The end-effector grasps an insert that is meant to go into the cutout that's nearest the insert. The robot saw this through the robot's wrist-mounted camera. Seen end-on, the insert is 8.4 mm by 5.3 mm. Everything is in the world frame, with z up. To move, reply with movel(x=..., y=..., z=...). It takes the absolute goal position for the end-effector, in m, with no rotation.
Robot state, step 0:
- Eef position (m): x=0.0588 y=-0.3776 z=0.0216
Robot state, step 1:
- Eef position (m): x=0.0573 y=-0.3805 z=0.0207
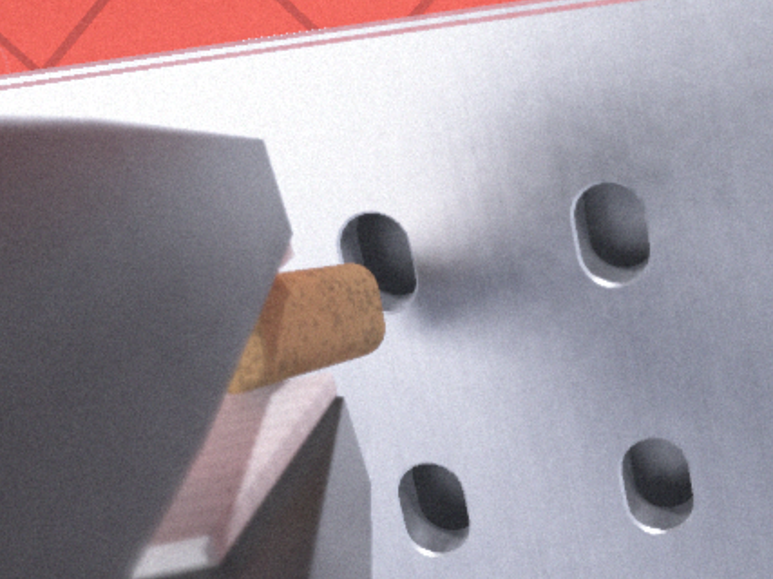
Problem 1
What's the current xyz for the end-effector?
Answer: x=0.0573 y=-0.3805 z=0.0207
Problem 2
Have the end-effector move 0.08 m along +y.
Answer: movel(x=0.0573, y=-0.3005, z=0.0207)
